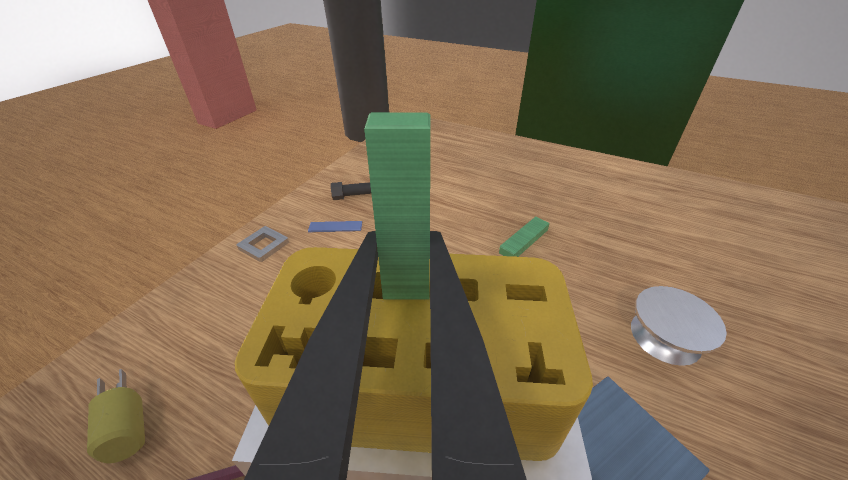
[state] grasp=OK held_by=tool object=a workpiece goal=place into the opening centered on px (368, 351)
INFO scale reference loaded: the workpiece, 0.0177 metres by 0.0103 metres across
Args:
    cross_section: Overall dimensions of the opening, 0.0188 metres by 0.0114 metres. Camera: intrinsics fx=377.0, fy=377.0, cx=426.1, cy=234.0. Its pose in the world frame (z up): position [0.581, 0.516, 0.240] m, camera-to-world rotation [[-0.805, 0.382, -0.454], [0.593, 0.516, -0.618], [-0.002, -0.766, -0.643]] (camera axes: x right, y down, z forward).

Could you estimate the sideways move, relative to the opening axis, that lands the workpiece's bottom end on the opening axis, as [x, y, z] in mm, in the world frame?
[25.4, 14.5, 0.0]
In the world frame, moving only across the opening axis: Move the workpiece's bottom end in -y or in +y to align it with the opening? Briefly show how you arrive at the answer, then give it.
Move right ≈ -16.0 mm, along [-0.89, 0.46, 0.00]
Move away from the camera ≈ -24.5 mm, along [-0.46, -0.89, 0.00]
y: -16.0 × 0.46 + -24.5 × -0.89 = 14.4 mm
So: +y
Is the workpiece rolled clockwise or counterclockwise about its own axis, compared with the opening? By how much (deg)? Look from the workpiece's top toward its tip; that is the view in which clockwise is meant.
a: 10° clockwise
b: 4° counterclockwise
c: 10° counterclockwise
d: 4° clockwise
b
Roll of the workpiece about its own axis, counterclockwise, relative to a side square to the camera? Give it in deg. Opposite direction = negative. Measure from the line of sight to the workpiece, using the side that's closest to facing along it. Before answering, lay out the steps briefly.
Across its tip, its midline runs from [386, 290] to [427, 290]
Square to the camera, that would run from [386, 292] to [427, 289]
So it's rolled about 4° clockwise
So: -4
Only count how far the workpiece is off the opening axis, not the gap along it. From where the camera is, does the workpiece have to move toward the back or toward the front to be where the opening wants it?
front
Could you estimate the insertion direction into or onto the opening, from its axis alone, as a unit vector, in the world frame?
[0.00, 0.00, -1.00]
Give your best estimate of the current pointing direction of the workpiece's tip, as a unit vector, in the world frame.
[0.01, 0.01, -1.00]
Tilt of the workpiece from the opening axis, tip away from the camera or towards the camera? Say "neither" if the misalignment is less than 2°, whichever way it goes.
neither
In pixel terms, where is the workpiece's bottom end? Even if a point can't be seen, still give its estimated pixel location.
[406, 290]
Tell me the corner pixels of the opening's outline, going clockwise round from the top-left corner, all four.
[345, 335], [398, 338], [393, 368], [336, 364]
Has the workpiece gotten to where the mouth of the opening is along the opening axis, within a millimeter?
Yes
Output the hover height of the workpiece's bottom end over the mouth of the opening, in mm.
0.2
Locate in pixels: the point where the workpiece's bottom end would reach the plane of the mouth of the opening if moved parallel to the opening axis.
[406, 291]
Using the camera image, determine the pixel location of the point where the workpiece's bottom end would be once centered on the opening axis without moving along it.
[368, 350]
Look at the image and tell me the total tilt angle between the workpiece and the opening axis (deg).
1
